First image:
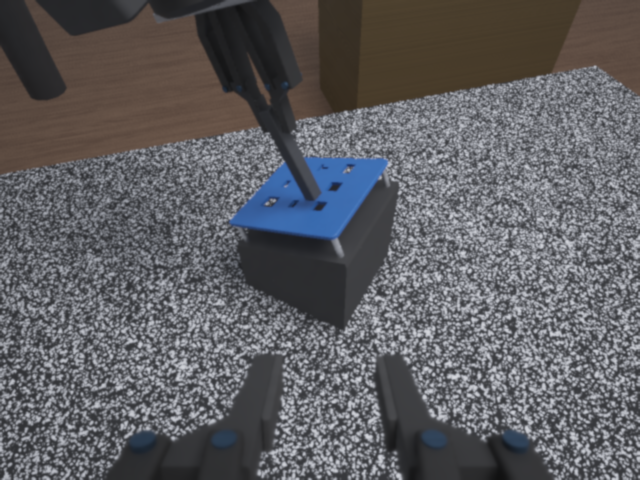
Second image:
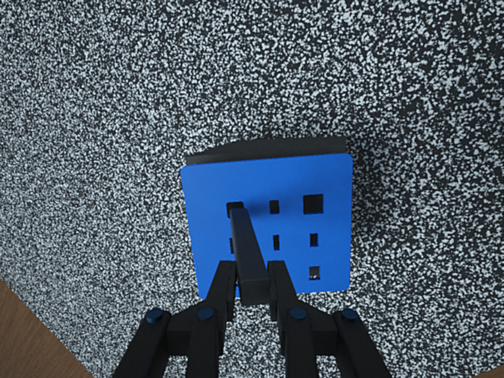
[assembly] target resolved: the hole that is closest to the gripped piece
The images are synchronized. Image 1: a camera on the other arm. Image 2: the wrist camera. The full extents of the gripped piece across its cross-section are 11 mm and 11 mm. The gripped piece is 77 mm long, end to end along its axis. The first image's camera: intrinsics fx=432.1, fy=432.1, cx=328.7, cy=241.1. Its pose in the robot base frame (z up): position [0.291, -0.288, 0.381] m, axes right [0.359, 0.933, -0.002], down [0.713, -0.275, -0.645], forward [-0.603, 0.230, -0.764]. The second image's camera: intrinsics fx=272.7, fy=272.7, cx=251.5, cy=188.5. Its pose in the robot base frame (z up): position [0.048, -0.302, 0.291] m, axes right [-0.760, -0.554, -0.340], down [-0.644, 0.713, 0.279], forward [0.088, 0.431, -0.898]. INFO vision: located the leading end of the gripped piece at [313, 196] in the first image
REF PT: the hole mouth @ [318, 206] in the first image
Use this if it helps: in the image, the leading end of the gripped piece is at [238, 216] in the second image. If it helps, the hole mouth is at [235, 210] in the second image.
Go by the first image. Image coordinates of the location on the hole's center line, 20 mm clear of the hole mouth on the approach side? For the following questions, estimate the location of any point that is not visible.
[310, 185]

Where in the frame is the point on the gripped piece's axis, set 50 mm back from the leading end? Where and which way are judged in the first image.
[284, 141]

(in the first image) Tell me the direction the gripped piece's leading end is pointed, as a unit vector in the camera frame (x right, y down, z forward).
[0.40, 0.74, 0.54]

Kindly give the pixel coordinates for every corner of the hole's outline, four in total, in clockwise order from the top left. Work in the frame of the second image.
[225, 202], [243, 201], [245, 217], [227, 218]

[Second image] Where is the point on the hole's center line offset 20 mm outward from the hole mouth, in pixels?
[233, 221]

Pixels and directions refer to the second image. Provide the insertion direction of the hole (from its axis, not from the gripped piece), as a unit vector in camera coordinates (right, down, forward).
[0.00, -0.27, 0.96]

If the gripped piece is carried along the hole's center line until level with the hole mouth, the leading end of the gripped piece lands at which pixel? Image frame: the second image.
[239, 211]

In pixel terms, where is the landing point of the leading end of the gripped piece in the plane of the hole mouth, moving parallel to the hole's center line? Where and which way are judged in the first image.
[317, 204]

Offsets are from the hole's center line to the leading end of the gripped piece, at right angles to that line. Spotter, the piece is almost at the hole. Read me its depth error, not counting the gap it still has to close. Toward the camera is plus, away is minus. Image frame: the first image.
-2.8 mm

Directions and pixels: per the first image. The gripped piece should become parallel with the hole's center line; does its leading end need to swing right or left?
left

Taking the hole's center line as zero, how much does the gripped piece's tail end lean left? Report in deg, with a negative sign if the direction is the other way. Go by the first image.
5.0

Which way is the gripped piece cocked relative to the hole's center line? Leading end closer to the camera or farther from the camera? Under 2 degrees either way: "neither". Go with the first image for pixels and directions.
closer

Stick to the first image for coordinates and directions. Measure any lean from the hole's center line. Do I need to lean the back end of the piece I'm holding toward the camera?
Yes.

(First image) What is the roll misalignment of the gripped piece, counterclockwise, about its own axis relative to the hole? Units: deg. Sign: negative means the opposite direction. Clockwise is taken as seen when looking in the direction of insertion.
-4.4

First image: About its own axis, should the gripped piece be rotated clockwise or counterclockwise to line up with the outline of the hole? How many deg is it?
counterclockwise, 4.4 degrees
